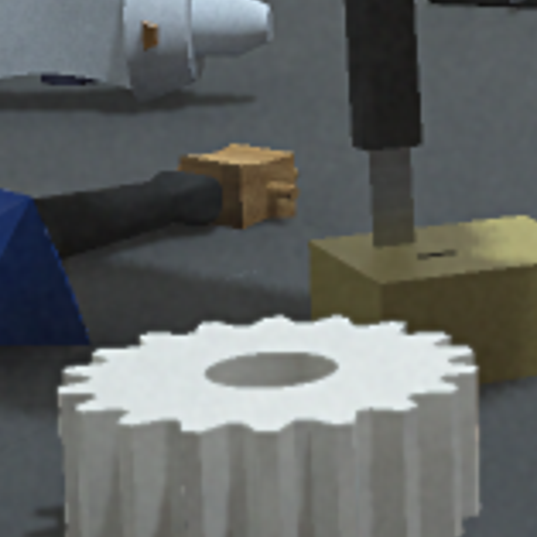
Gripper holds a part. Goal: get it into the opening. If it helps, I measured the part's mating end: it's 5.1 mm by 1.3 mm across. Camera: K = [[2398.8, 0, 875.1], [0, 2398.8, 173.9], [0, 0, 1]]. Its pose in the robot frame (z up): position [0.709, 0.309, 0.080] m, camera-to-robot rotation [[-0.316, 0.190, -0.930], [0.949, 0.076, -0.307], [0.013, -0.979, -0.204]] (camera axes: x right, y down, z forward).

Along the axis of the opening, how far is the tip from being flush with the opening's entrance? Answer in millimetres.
0 mm

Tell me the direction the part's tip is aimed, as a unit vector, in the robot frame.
[0.04, 0.05, -1.00]

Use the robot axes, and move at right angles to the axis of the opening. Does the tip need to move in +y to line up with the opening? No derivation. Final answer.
Yes

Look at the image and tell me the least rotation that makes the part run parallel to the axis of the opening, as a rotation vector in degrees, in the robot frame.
[-3, 2, 0]

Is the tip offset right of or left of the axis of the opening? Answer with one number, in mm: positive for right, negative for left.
-5

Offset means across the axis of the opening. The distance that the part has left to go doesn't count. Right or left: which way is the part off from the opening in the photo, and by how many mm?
Left, 5 mm

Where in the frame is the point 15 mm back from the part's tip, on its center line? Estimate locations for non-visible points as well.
(385, 118)

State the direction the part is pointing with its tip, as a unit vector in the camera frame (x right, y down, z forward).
[0.02, 0.99, 0.15]

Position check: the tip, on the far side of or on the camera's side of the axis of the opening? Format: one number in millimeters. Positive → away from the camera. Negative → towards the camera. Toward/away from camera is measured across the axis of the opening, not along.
+4

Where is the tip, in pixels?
(392, 245)

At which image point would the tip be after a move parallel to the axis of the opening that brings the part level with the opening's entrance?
(392, 248)

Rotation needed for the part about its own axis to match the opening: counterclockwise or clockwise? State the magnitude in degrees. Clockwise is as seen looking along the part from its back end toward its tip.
Unclear from this view: probably between 16.0 deg clockwise and 21.0 deg counterclockwise. A closer look or another angle would help.

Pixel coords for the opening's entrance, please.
(437, 254)
